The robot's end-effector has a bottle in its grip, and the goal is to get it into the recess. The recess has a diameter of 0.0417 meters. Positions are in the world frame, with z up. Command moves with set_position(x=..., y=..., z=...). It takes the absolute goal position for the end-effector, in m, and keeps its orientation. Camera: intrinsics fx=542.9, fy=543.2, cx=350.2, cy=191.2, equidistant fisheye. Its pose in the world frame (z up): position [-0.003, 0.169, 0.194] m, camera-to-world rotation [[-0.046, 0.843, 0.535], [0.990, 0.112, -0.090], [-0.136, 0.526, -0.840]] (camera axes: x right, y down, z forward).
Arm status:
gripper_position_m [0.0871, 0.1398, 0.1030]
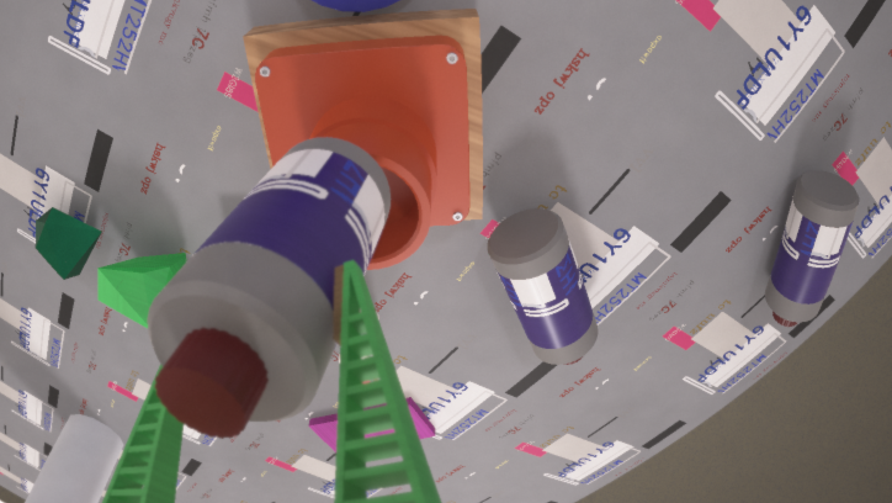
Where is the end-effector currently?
[0.0871, 0.1398, 0.1030]

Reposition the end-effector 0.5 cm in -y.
set_position(x=0.0871, y=0.1348, z=0.1030)
